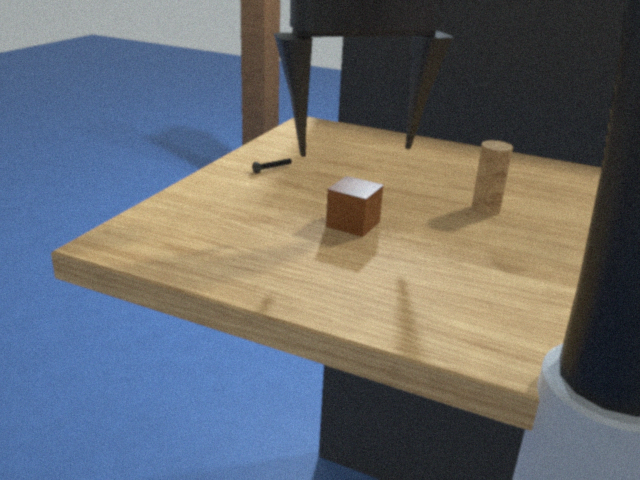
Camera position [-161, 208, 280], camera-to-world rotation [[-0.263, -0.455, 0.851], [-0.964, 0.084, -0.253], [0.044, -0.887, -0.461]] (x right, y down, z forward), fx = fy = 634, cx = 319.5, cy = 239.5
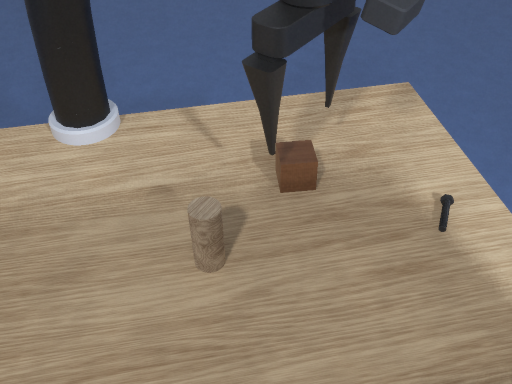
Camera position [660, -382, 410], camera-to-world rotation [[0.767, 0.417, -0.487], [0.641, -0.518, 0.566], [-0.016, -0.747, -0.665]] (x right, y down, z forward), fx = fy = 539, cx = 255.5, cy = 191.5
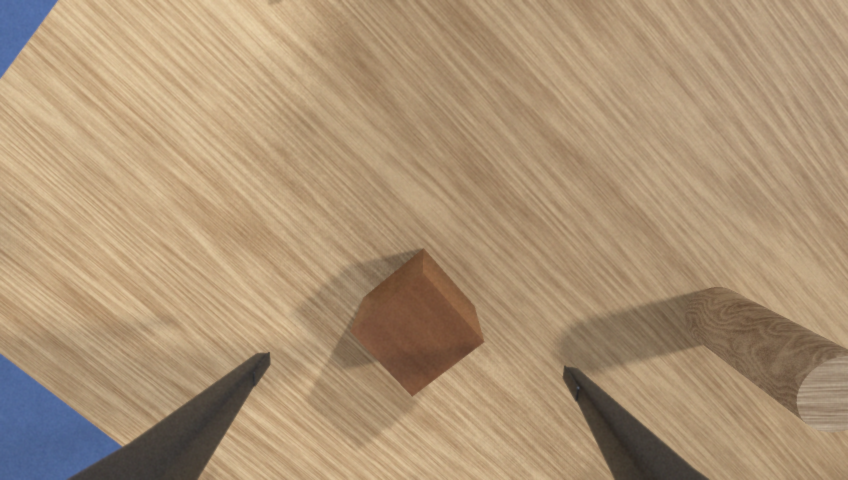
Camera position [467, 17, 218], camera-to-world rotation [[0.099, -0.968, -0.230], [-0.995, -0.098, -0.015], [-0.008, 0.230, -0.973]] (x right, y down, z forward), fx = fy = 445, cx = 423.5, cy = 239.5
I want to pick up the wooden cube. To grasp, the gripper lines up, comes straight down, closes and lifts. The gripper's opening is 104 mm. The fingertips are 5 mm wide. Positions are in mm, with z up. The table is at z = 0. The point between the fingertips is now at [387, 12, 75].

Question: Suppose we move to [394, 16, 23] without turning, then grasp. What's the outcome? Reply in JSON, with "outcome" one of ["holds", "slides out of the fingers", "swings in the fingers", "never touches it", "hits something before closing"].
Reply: {"outcome": "slides out of the fingers"}

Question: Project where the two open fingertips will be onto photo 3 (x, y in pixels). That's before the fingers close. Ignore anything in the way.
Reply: [300, 290] and [524, 300]

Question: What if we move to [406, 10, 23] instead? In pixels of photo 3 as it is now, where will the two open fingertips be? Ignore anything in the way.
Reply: [314, 266] and [540, 277]

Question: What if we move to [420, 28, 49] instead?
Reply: [254, 247] and [518, 259]

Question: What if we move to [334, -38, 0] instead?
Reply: [407, 389] and [596, 397]

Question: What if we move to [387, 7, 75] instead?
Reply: [285, 359] and [578, 373]

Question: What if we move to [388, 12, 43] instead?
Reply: [295, 321] and [541, 332]

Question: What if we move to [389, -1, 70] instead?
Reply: [311, 350] and [595, 363]
